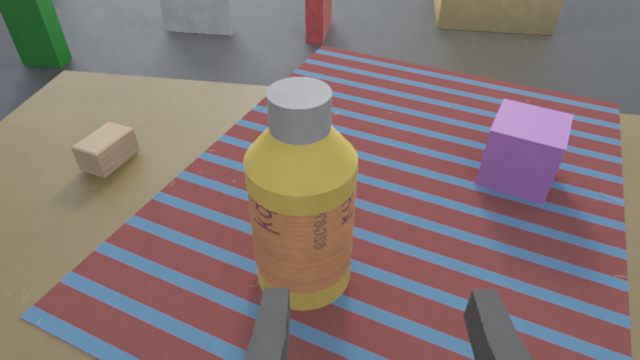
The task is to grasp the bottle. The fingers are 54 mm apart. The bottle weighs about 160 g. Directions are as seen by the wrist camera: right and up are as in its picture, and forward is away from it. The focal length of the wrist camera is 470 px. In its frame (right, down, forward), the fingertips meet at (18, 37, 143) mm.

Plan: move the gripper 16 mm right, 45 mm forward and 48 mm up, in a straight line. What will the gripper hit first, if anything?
Nothing

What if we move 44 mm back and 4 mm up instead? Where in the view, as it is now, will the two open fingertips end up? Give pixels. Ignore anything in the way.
(276, 335) and (533, 338)

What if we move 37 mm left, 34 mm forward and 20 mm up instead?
(196, 225) and (339, 227)
